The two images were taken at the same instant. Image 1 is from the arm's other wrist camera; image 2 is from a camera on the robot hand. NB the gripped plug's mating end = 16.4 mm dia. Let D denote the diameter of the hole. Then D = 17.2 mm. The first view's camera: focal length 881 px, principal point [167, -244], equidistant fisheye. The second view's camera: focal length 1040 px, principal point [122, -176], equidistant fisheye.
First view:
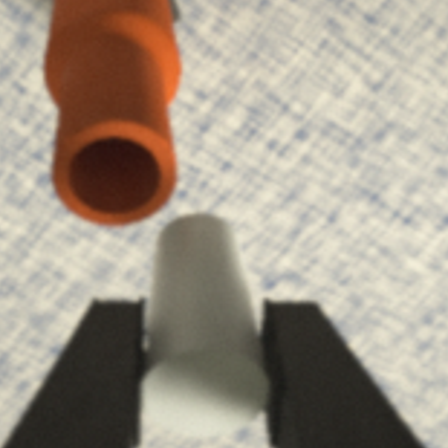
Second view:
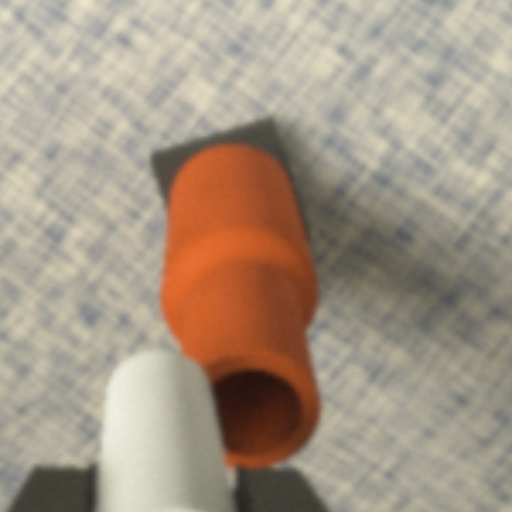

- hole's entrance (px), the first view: [114, 176]
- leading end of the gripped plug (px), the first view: [197, 248]
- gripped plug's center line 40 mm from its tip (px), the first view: [205, 391]
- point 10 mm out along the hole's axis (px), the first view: [115, 204]
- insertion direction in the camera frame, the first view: [-0.07, -0.05, 1.00]
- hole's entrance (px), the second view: [249, 413]
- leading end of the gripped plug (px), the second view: [158, 393]
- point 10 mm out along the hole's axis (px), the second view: [252, 444]
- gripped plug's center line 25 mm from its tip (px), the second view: [164, 488]
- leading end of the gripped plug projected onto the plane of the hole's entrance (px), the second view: [161, 362]
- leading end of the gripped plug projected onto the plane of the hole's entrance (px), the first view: [192, 217]

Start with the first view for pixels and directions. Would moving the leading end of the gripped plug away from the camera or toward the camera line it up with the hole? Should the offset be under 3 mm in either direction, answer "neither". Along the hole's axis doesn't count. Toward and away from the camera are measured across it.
toward

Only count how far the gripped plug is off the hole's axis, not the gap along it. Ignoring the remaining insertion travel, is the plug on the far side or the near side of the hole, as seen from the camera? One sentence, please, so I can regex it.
It is on the far side.

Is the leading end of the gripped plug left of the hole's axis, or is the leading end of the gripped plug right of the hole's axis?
right

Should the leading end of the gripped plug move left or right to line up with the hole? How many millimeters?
left, 13 mm

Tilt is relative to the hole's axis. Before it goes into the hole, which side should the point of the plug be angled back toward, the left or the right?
It should be angled back toward the left.

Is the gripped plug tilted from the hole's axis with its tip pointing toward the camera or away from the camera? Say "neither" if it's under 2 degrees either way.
away

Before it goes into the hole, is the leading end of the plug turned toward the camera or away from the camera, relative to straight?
away
